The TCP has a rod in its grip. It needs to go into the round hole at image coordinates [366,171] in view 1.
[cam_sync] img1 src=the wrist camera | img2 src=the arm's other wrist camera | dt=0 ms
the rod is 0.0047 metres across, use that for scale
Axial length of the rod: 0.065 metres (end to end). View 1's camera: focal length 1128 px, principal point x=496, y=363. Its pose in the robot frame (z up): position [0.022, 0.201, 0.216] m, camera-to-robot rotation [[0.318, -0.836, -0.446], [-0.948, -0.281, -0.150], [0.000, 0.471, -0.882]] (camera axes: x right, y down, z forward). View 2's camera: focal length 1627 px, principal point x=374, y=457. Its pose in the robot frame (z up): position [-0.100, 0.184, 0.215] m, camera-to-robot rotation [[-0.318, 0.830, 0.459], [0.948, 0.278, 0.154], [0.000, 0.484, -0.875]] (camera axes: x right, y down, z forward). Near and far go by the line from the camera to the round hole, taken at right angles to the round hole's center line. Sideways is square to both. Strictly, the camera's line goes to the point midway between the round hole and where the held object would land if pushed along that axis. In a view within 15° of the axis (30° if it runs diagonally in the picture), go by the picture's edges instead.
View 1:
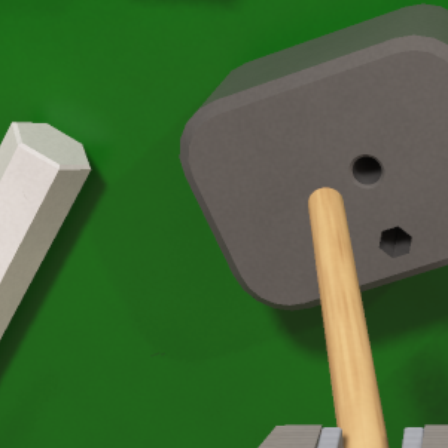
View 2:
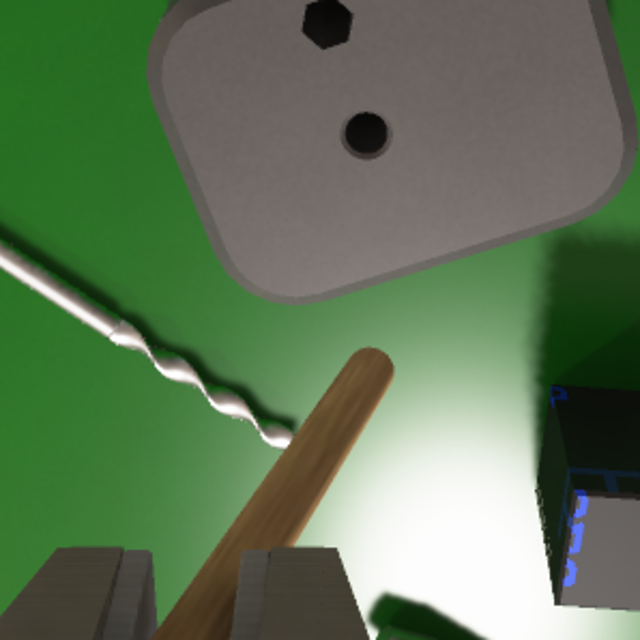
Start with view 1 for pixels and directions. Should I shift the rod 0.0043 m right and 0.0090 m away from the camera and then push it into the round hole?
Not yet. Swing the rod's back end 13° left and 3° towards the camera, pivoting on its tip. Then make that move, and slide it straight in.
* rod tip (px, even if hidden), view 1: x=325, y=201
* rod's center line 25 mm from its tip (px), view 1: x=341, y=300
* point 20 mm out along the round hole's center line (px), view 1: x=353, y=212
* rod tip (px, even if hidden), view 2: x=371, y=368
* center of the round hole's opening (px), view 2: x=366, y=134
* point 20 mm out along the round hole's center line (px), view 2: x=365, y=192
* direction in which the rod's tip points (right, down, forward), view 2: [0.19, -0.35, 0.92]
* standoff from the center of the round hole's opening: 0.0425 m
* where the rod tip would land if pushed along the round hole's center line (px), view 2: x=372, y=214
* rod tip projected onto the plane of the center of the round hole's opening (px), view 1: x=359, y=114
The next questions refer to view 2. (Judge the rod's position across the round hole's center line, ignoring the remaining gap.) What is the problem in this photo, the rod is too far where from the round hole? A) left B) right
B
